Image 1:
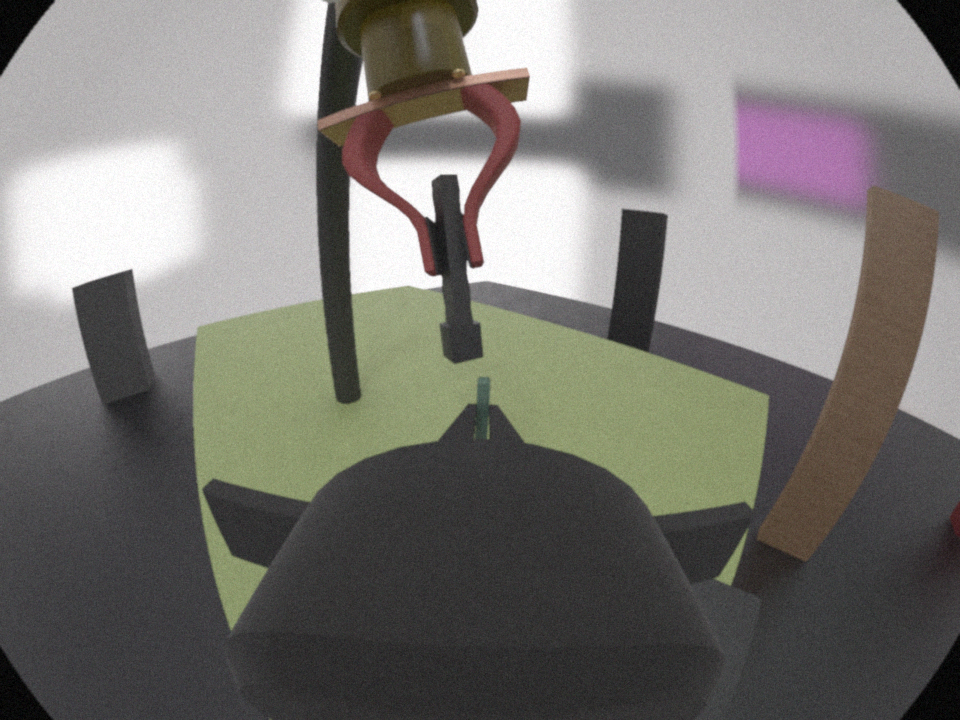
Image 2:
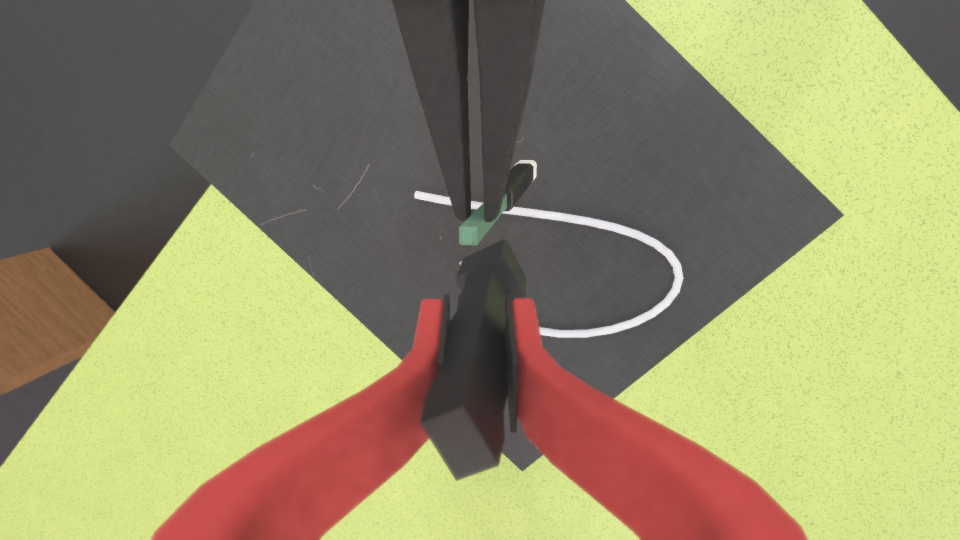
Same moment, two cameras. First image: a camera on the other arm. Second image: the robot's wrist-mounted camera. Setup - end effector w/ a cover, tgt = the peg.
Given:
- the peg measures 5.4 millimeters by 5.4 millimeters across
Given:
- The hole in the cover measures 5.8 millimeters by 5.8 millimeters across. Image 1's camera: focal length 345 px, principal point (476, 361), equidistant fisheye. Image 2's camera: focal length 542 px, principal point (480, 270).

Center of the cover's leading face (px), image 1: (463, 356)
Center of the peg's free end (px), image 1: (484, 378)
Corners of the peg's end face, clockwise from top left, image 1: (479, 376), (489, 376), (489, 380), (478, 380)
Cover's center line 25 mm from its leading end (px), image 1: (456, 297)
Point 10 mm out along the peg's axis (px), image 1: (485, 355)
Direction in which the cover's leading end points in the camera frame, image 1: [0.10, 0.94, 0.33]
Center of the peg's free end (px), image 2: (467, 237)
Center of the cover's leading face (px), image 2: (494, 269)
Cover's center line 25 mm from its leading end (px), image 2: (487, 306)
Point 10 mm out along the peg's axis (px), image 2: (457, 247)
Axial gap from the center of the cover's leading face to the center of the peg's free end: 6.5 mm
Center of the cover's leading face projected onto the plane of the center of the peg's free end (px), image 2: (499, 261)
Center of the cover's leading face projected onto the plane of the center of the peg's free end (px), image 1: (462, 371)

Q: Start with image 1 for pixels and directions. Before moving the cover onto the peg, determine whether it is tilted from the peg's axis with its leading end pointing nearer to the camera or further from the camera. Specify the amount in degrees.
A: 0°

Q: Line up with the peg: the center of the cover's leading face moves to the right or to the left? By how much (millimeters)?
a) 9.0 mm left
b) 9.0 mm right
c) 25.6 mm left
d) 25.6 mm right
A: b

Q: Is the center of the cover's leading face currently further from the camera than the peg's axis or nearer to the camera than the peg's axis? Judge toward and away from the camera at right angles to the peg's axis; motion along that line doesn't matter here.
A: Further

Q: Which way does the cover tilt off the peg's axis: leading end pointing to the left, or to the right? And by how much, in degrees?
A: 8° right

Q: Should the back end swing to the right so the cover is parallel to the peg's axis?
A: Yes

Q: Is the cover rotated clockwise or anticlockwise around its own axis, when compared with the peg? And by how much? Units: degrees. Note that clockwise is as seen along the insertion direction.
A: 26° anticlockwise

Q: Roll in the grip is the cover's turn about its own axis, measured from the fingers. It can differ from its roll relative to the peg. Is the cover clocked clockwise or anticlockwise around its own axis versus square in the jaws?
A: Anticlockwise
